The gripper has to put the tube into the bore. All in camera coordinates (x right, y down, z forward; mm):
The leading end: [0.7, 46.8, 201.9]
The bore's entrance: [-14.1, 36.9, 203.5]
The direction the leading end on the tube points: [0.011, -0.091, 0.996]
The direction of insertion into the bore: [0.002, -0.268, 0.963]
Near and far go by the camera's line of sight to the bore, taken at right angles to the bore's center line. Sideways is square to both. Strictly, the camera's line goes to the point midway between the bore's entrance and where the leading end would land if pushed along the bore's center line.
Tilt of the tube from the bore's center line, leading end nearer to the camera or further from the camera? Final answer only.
Further
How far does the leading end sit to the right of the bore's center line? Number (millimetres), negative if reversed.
15.4
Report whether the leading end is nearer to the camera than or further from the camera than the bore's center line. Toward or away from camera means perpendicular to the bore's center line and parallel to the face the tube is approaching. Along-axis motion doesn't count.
Further
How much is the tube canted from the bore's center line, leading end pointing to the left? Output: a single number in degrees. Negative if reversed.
-1
